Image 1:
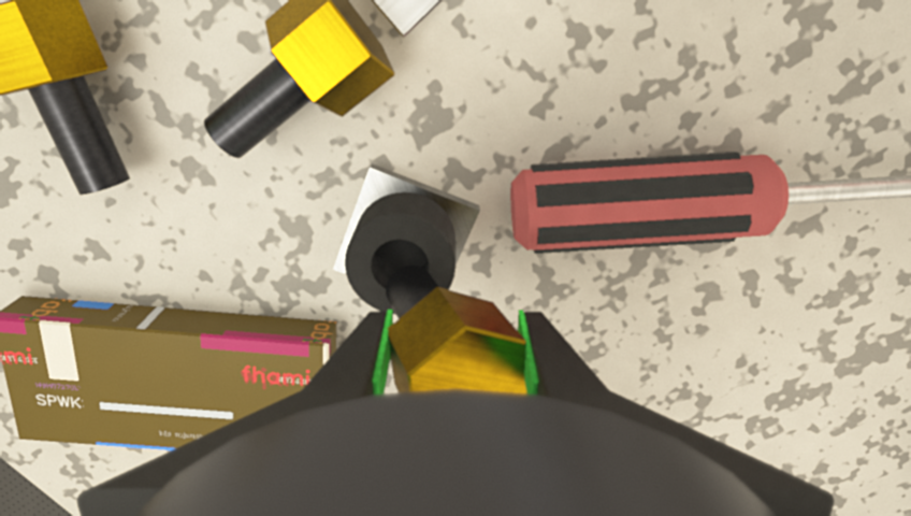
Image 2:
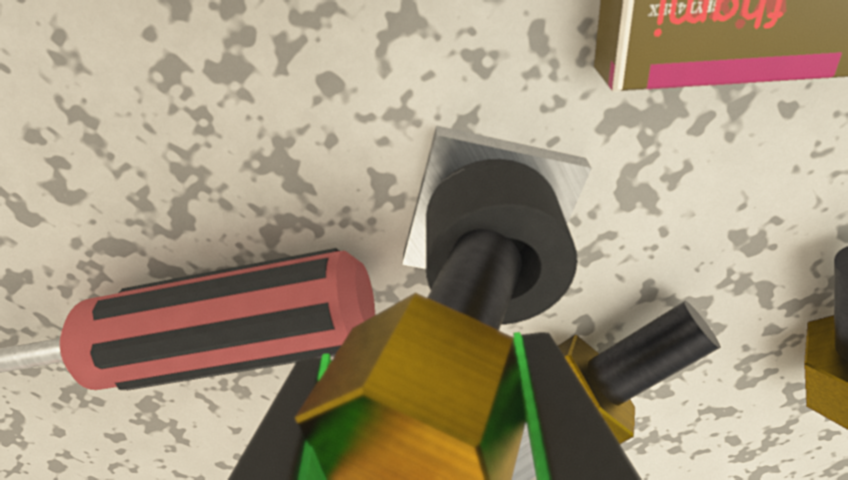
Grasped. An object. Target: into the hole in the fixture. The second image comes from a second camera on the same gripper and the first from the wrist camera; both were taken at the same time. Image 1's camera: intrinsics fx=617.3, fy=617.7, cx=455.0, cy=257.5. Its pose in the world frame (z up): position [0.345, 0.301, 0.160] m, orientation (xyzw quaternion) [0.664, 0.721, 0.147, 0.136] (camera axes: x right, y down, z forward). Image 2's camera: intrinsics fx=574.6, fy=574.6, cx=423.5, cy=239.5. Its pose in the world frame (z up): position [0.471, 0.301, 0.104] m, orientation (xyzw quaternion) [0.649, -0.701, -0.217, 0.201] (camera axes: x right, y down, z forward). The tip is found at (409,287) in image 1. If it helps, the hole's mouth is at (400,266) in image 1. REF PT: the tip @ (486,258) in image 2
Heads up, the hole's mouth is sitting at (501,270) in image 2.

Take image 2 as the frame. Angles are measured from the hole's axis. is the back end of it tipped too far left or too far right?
left

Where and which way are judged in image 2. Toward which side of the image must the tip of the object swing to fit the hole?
Left

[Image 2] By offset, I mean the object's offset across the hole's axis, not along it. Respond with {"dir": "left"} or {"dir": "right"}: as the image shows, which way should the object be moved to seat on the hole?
{"dir": "right"}

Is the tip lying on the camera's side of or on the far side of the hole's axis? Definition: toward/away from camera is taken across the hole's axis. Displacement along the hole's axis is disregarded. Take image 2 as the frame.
Camera's side

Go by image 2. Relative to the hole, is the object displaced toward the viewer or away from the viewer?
Toward the viewer
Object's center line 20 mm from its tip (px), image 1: (434,328)
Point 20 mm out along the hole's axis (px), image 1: (392,304)
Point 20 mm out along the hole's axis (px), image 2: (516,351)
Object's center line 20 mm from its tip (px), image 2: (452,337)
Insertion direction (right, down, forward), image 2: [0.00, -0.56, 0.83]
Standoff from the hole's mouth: 2.2 mm
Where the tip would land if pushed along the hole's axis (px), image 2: (485,251)
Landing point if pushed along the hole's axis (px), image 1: (410,284)
